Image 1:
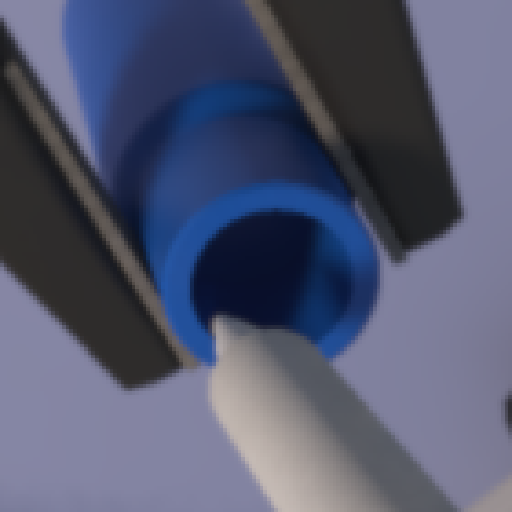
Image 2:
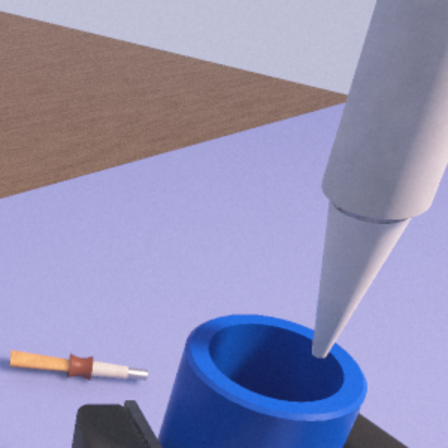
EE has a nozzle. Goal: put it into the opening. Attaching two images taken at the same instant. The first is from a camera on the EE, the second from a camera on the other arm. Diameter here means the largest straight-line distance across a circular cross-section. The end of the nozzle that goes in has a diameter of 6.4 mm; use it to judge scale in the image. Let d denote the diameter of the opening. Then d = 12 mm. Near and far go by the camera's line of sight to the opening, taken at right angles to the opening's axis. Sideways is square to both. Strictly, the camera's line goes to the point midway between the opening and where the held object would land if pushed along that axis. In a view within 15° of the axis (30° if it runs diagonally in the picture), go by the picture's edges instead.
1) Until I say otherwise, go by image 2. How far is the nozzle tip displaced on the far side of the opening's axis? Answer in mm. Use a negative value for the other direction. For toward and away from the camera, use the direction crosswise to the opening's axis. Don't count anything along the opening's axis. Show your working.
Image 2: leading end at (319, 353), opening at (274, 360)
Image 1: leading end at (222, 322), opening at (271, 284)
Let g be the gap along the axis, d the offset away from image 2's camera, and s the offset to the right in image 2
s ≈ 3.3 mm
In image 2 it looks 1.9 mm out along the axis: 0.83 g + 0.56 d - 0.01 s = 1.9
In image 1 it looks 1.3 mm out along the axis: 0.37 g + 0.82 d - 0.44 s = 1.3
Solving: g = 0.1 mm, d = 3.3 mm
Answer: 3.3
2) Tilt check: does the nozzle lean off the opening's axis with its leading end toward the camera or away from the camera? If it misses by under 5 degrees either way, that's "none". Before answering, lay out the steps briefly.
If it were straight, the nozzle would be seen about 57° from end-on
It's seen about 50° from end-on
Its rear end leans 57 - 50 = 7° toward the camera, so its leading end points away from the camera
Answer: Away
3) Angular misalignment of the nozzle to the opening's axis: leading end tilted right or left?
Right
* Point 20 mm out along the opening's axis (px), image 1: (315, 385)
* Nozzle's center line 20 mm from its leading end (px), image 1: (274, 393)
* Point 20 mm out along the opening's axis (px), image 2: (345, 171)
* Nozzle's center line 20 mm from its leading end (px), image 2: (381, 175)
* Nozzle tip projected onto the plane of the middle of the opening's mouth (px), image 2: (318, 355)
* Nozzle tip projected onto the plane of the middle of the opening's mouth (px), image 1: (222, 321)
